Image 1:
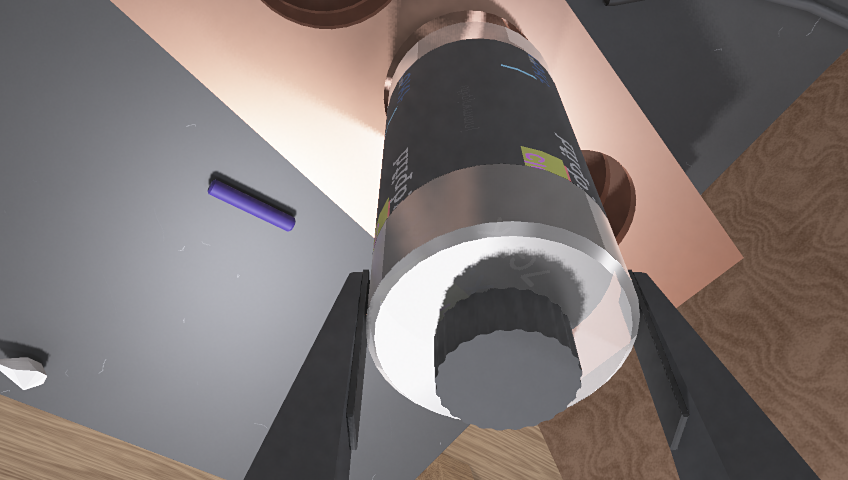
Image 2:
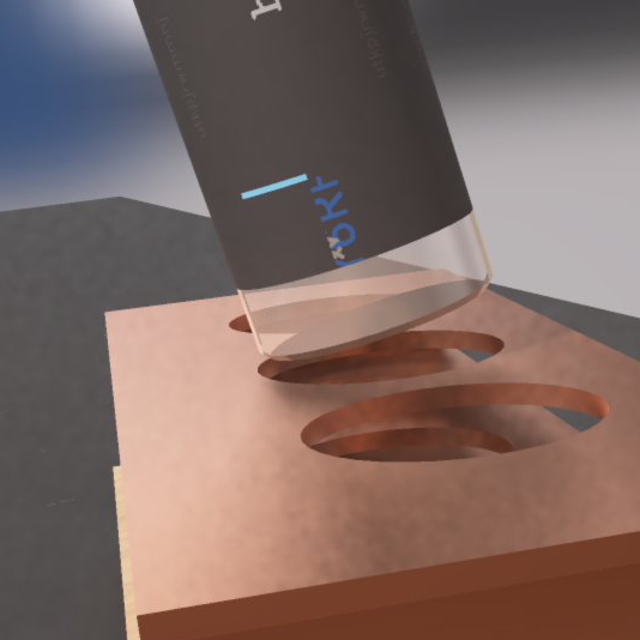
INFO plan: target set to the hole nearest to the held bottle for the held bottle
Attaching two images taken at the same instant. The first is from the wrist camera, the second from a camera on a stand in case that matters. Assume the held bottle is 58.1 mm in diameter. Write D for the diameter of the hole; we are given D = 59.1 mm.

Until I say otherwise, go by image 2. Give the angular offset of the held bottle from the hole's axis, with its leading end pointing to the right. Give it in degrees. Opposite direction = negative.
12.4

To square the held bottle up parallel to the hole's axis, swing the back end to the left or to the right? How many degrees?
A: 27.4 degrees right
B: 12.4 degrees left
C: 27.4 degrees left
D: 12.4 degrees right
D

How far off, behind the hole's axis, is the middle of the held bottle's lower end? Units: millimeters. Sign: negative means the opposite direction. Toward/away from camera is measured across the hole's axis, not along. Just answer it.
0
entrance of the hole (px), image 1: (464, 94)
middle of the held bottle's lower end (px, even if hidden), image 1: (470, 101)
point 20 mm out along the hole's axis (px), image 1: (478, 112)
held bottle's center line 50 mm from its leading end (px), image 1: (480, 173)
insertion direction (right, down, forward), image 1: [-0.19, -0.49, 0.85]
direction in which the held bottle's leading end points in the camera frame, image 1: [0.00, -0.59, 0.81]
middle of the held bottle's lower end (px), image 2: (378, 318)
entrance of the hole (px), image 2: (380, 355)
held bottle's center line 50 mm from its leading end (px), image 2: (309, 112)
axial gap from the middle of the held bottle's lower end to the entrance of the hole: 9 mm
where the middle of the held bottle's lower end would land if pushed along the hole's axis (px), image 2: (382, 355)
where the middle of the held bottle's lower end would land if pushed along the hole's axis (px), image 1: (465, 94)
